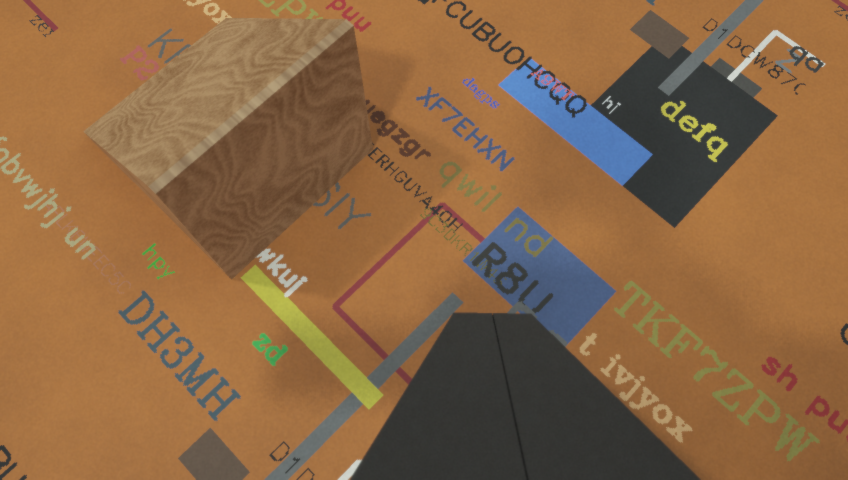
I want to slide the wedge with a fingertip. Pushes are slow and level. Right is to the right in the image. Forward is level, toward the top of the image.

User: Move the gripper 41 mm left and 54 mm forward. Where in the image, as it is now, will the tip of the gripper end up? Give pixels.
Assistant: (269, 53)

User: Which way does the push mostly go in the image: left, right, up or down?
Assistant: up

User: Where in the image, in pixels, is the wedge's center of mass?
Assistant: (234, 129)

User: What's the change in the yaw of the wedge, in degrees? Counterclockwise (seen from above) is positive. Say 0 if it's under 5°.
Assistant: 15

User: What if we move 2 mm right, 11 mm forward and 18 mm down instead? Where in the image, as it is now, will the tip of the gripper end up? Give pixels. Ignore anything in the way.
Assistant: (489, 291)

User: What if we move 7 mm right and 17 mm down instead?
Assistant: (519, 345)

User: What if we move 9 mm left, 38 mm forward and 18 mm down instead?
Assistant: (434, 167)

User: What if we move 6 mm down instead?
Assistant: (488, 332)
